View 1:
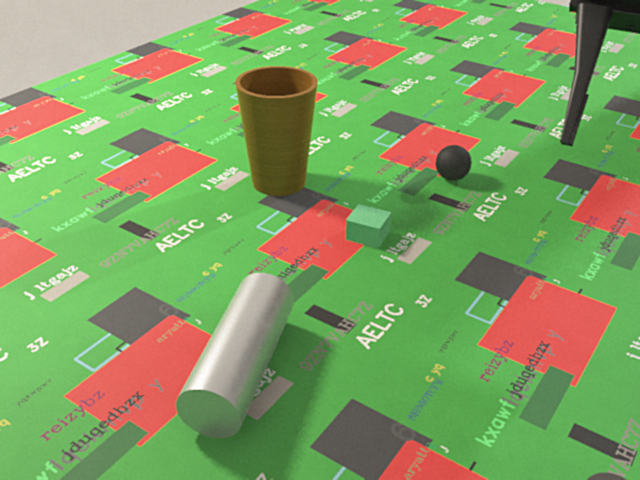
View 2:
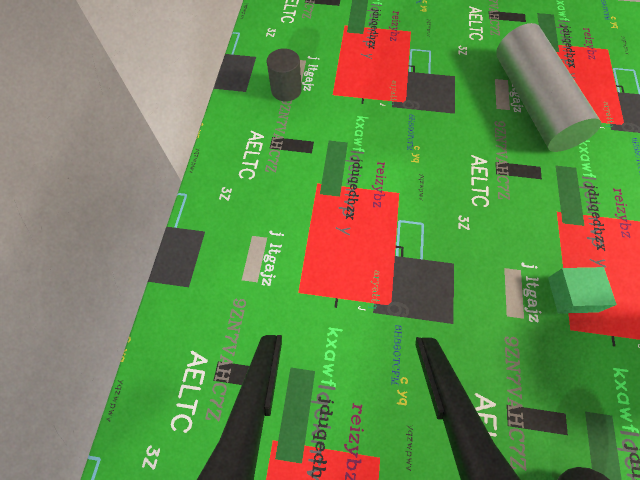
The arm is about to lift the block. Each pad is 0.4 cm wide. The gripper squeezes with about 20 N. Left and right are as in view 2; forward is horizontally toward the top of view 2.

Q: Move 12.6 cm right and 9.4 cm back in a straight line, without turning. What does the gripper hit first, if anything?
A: Nothing
